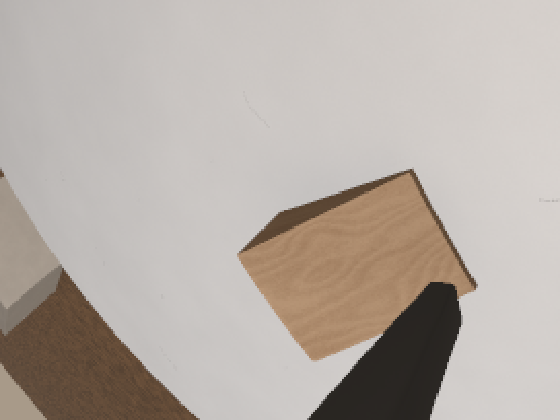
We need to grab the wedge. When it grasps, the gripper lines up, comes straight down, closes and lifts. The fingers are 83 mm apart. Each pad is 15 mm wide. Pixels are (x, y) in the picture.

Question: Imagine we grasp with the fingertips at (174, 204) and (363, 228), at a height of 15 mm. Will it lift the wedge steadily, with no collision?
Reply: No
